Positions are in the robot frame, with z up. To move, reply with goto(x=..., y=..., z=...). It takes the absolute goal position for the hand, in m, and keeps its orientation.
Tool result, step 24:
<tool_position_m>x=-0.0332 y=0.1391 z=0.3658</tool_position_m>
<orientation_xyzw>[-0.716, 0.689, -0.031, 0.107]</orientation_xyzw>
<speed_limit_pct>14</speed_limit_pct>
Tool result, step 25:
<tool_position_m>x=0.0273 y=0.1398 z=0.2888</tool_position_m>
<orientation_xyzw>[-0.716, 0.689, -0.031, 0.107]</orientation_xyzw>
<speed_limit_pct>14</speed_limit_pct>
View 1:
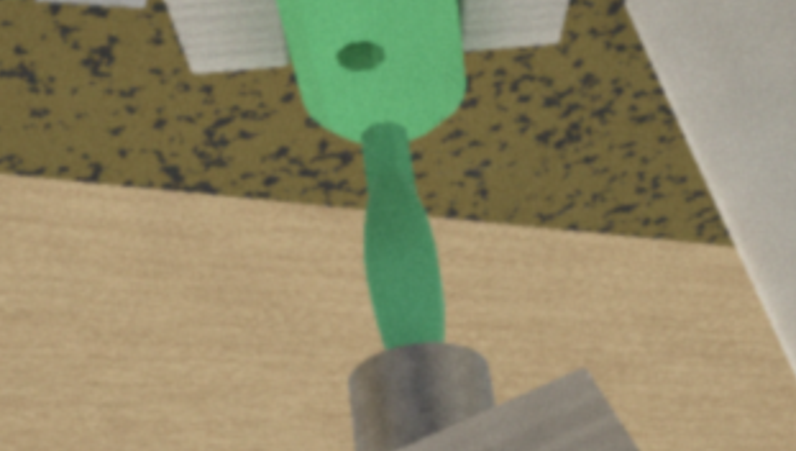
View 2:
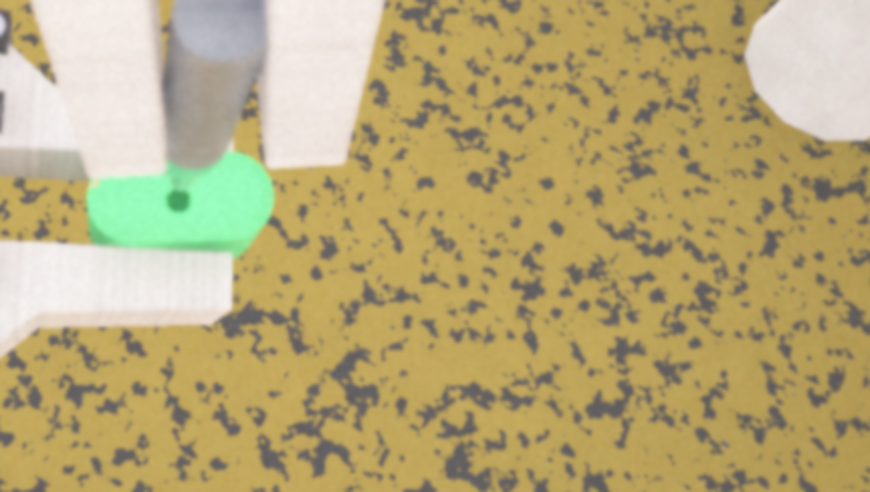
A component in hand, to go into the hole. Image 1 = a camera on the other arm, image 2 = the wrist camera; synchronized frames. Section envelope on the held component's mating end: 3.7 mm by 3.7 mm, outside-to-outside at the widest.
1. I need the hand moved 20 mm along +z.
goto(x=0.0273, y=0.1398, z=0.3088)

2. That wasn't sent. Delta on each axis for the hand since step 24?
x=0.0605 y=0.0007 z=-0.0770
